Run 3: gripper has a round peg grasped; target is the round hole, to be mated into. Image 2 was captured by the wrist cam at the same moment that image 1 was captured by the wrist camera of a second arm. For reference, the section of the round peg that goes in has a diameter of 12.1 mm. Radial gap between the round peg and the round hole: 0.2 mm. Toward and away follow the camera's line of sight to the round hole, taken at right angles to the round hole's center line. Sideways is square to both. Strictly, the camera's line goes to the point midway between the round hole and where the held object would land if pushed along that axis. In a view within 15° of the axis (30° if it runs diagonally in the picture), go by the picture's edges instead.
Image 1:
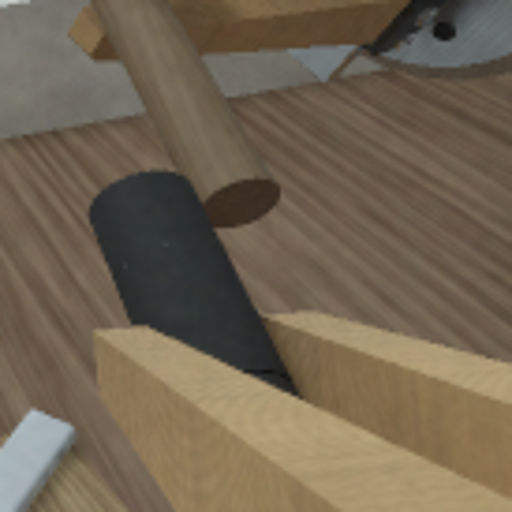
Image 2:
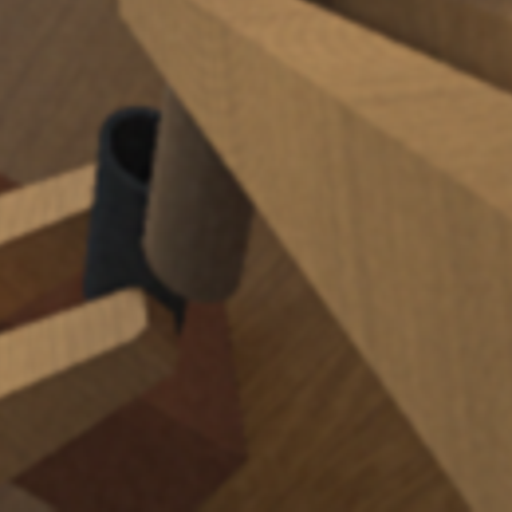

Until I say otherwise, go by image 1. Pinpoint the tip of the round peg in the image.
[240, 203]
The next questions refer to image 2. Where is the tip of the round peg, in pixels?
[192, 257]
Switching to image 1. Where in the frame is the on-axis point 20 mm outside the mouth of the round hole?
[95, 104]
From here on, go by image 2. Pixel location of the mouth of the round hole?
[153, 150]
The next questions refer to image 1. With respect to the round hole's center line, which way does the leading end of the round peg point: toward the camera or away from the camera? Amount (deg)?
0°
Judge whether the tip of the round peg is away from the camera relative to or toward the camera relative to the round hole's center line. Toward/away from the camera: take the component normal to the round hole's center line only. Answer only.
away
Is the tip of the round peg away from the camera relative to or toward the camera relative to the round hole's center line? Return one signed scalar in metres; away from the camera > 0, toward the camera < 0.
0.0102
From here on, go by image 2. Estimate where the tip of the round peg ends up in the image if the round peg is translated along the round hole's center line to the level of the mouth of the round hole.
[191, 259]
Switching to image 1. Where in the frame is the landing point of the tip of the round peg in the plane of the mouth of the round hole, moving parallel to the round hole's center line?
[241, 206]
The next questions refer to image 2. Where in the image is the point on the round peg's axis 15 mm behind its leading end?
[204, 178]
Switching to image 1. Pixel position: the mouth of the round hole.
[140, 204]
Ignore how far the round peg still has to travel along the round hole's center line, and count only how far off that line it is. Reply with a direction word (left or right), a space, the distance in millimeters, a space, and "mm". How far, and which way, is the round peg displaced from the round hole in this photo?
right 12.7 mm
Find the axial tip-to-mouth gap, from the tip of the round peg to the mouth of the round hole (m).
0.0005 m
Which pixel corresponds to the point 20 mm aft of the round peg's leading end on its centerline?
[185, 106]
